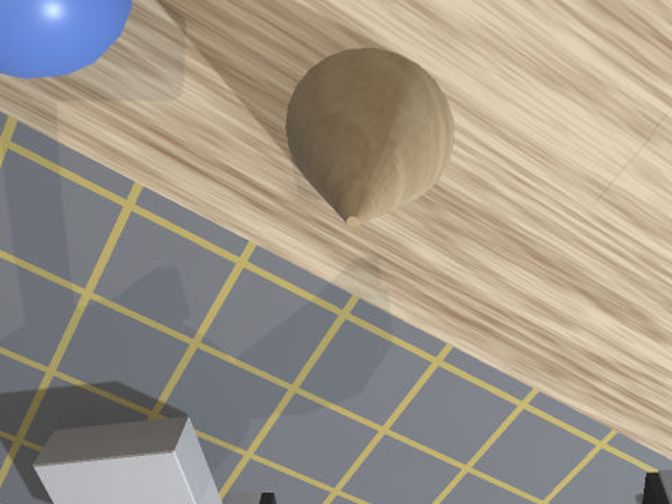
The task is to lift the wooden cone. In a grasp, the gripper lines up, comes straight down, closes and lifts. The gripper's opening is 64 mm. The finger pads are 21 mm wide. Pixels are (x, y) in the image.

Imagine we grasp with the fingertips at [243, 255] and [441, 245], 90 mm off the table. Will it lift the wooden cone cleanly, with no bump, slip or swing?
No
